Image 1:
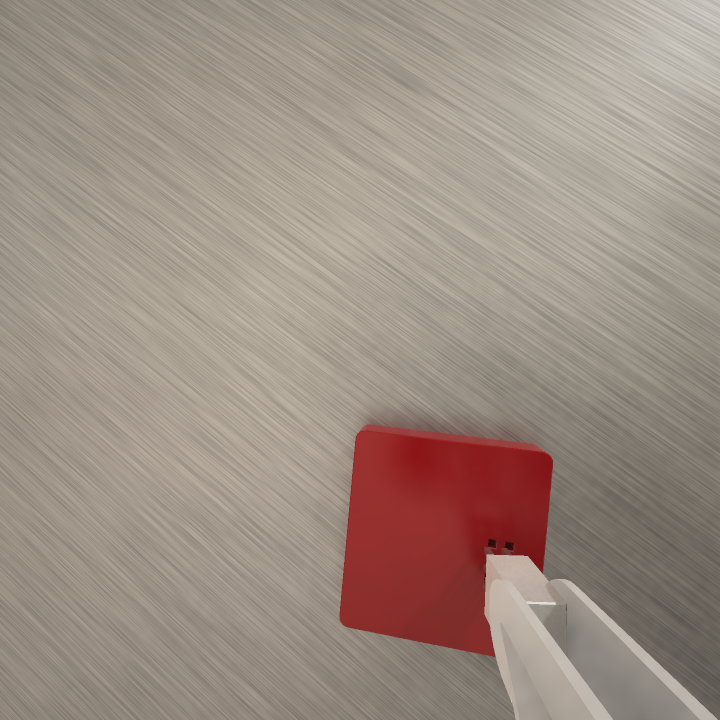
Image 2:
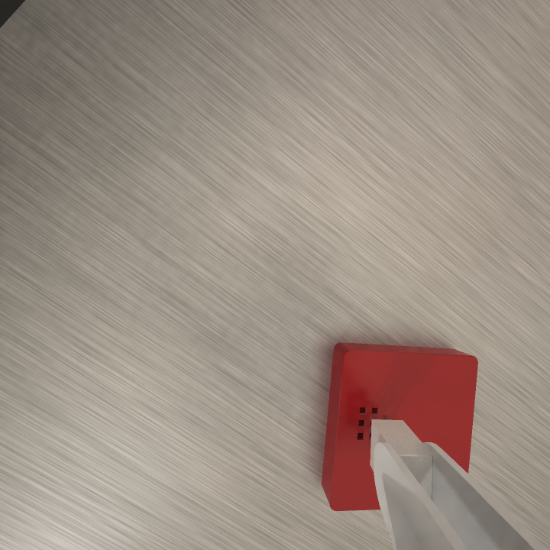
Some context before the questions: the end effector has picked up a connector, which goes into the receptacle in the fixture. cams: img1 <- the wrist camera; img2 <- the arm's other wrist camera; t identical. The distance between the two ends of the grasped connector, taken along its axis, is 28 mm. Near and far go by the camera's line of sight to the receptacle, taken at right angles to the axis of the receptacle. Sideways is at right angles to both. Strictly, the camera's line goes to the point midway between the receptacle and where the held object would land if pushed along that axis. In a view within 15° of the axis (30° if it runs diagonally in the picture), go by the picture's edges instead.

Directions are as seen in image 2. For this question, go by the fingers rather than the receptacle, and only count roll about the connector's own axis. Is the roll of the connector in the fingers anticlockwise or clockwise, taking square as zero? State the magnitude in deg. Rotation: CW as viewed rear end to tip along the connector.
2° clockwise
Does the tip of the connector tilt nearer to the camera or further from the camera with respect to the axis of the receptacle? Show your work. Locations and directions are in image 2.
If it were straight, the connector would be seen about 39° from end-on
It's seen about 34° from end-on
Its rear end leans 39 - 34 = 5° nearer to the camera, so its tip points further from the camera
Final answer: Further
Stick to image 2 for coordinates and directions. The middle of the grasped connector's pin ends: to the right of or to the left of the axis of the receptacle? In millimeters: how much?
1.4 mm right
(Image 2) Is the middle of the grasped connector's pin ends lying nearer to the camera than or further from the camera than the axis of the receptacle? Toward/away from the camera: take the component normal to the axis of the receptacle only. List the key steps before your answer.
Image 2: tip at (377, 429), receptacle at (367, 423)
Image 1: tip at (494, 567), receptacle at (499, 562)
Let g be the gap along the axis, d the offset away from image 2's camera, and s the offset to the right in image 2
s ≈ 1.4 mm
In image 2 it looks 3.7 mm out along the axis: 0.61 g + 0.79 d - 0.01 s = 3.7
In image 1 it looks 0.9 mm out along the axis: 0.49 g - 0.83 d + 0.28 s = 0.9
Solving: g = 3.9 mm, d = 1.7 mm
Final answer: Further
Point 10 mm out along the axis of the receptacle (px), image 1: (507, 581)
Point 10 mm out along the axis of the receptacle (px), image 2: (380, 438)
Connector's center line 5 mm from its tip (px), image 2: (382, 437)
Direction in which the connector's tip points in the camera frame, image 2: [0.00, 0.00, 1.00]
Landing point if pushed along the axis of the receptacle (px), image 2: (373, 424)
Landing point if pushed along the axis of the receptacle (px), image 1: (492, 560)
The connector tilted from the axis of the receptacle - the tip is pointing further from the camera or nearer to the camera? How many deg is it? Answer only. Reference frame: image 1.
4° nearer
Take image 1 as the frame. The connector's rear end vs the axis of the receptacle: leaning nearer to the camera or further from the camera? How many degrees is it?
4° further
